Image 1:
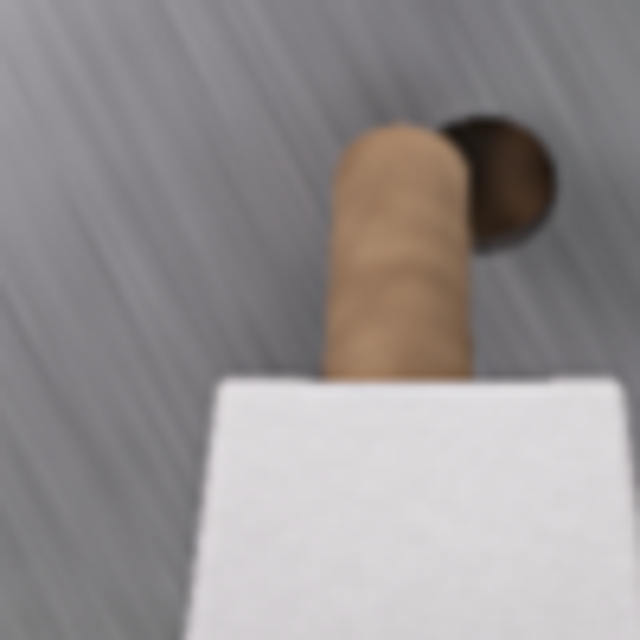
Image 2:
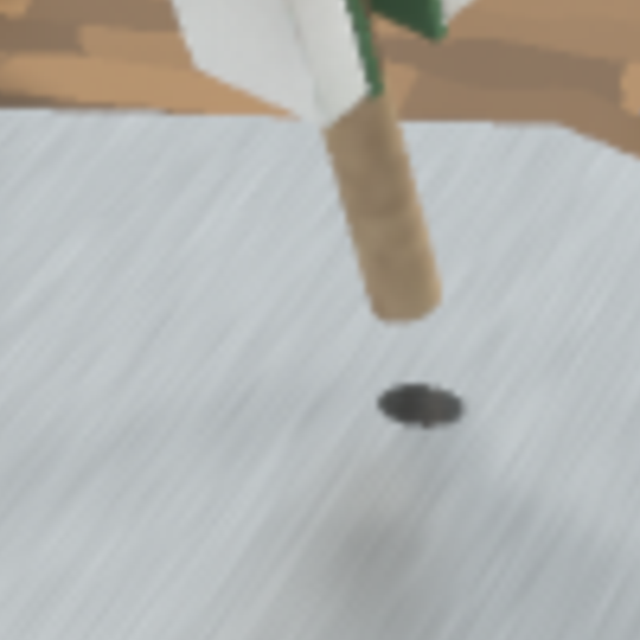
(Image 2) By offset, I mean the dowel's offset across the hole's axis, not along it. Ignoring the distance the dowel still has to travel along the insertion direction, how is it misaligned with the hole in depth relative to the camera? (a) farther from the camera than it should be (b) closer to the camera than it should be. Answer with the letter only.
a
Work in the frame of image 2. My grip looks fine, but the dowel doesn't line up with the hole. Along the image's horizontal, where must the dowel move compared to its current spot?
To the right of it.
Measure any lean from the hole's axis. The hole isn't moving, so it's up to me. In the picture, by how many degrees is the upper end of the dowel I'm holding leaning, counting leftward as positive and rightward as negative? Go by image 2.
15°
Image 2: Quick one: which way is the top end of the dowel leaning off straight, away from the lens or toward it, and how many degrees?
Toward the lens, 17°
